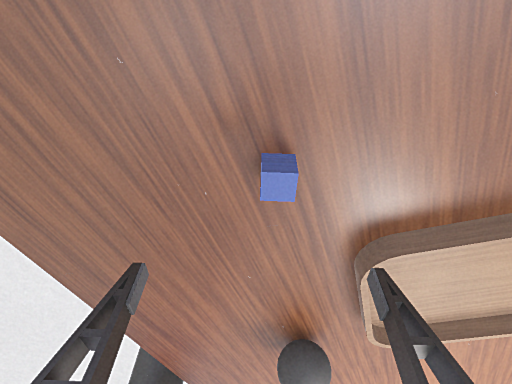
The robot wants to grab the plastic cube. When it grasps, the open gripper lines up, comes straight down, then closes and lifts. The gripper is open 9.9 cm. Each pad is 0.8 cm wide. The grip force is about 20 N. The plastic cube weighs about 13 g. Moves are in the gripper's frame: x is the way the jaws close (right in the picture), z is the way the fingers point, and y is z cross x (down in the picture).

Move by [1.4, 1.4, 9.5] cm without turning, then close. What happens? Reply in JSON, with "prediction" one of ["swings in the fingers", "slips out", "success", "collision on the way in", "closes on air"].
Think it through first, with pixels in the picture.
Open fingertips: [210, 174] and [346, 177]
Their height above the table: 0.9 cm
Way in: clear.
The fingers overlap it by 1.5 cm from their tips.
Width at the pads: 2.4 cm
Once gripped, the pads press on it head-on.
Weight: about 13 g
Center of mass: [277, 177], 0.1 cm horizontally from the middle of where it's gripped
The pads can hold that.
Answer: {"prediction": "success"}
